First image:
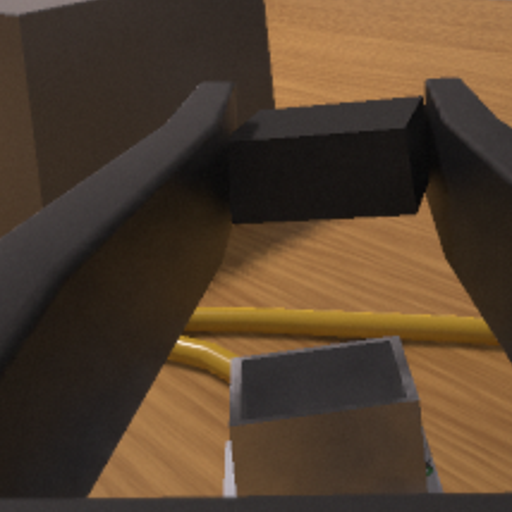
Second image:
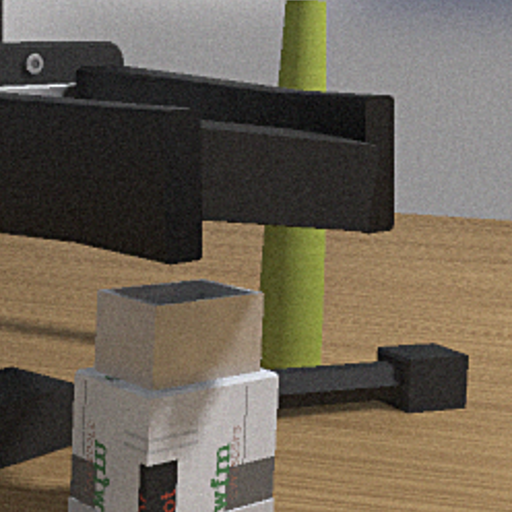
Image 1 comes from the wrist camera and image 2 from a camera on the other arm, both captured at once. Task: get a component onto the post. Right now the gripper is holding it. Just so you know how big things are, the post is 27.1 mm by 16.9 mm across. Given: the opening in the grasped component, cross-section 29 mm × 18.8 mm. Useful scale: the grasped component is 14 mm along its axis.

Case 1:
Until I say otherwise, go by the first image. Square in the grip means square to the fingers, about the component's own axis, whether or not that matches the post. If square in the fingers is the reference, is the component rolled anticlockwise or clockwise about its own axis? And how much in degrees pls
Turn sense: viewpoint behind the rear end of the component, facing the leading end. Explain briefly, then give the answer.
Across its leading end, its midline runs from (253, 202) to (426, 192)
Square in the fingers, that would run from (248, 210) to (426, 184)
So it's rolled about 14° clockwise
So: 14° clockwise
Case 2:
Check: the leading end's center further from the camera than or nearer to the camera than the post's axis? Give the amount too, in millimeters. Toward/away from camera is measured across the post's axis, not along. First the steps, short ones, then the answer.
The first image: leading end at (337, 197), post at (320, 377)
The second image: leading end at (251, 214), post at (181, 291)
Let g be the gap along the axis, d the offset away from the first image's camera, and s the offset to the right in the first image
s ≈ 5.6 mm
In the first image it looks 28.1 mm out along the axis: 0.85 g + 0.53 d - 0.01 s = 28.1
In the second image it looks 13.4 mm out along the axis: 0.98 g - 0.14 d - 0.11 s = 13.4
Solving: g = 17.8 mm, d = 24.6 mm
So: 24.6 mm further
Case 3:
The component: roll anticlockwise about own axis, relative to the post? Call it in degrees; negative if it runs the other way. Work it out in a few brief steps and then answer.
Across its leading end, its midline runs from (253, 202) to (426, 192)
Matched to the post, that would run from (248, 212) to (425, 182)
So it's rolled about 19° clockwise
So: -19
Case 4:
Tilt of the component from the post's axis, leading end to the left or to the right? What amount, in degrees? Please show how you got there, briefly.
Leading end at (337, 197)
10 mm back along its center line: (329, 142)
If it were straight, that would be at (332, 143)
The difference has a component of 3.0 px to the left
At about 5.64 px/mm, that's 3.0 / 5.64 = 0.5 mm
Its rear end leans asin(0.5 / 10) = 3° that way, so its leading end points to the right
So: 3° right
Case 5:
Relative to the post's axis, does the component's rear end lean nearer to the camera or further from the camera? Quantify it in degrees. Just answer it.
4° further
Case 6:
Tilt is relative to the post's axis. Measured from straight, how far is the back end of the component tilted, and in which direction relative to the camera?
4°, away from the camera
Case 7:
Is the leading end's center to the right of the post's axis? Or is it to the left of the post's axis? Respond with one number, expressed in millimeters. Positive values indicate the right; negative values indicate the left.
5.6
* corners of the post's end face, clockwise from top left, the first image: (231, 358), (398, 335), (419, 400), (228, 427)
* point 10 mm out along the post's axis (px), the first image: (313, 314)
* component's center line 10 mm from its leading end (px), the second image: (259, 156)
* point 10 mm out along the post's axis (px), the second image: (183, 239)
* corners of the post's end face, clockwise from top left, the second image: (97, 290), (203, 278), (263, 292), (155, 306)
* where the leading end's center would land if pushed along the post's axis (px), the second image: (246, 319)
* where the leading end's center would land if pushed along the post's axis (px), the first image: (346, 292)
